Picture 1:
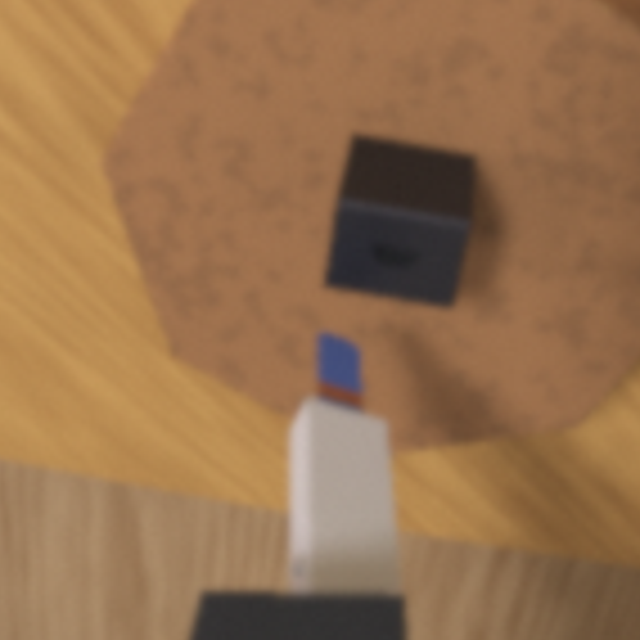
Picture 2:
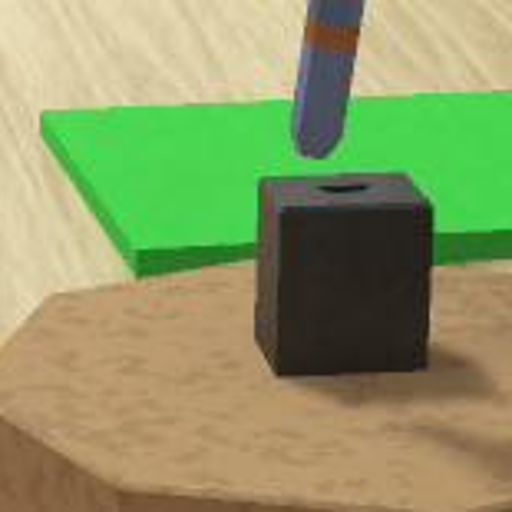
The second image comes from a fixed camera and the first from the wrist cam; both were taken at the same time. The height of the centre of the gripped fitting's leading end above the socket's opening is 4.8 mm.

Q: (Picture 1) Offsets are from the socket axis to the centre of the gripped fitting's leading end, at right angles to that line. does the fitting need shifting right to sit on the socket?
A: yes
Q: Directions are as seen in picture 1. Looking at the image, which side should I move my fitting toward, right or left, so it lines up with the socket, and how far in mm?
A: Right, 4.5 mm
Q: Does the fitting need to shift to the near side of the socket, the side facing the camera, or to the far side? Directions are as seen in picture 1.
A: near
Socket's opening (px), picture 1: x=395, y=257
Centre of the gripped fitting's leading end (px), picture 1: x=334, y=339
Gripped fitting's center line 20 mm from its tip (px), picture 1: x=340, y=473
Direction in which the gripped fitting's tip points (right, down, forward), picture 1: [-0.13, -0.54, 0.83]
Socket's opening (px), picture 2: x=345, y=188
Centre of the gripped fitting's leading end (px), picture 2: x=311, y=157
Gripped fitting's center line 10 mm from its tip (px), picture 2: x=331, y=32
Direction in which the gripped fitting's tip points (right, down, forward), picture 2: [-0.15, 0.89, 0.43]
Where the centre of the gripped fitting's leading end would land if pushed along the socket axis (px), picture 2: x=309, y=215
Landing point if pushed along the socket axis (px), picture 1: x=339, y=312
